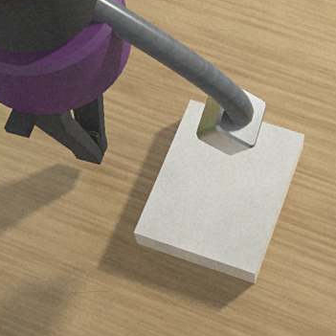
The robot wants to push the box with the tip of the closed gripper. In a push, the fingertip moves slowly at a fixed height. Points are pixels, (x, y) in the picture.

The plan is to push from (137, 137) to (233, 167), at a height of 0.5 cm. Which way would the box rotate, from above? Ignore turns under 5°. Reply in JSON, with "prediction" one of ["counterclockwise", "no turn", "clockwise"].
{"prediction": "clockwise"}
